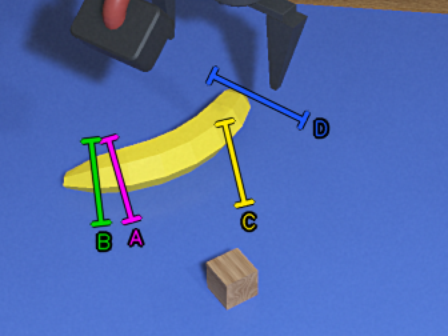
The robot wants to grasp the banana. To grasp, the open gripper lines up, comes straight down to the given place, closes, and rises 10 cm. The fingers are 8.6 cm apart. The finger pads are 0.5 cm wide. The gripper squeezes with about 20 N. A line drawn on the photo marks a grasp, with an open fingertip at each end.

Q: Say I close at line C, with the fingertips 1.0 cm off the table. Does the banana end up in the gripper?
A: No
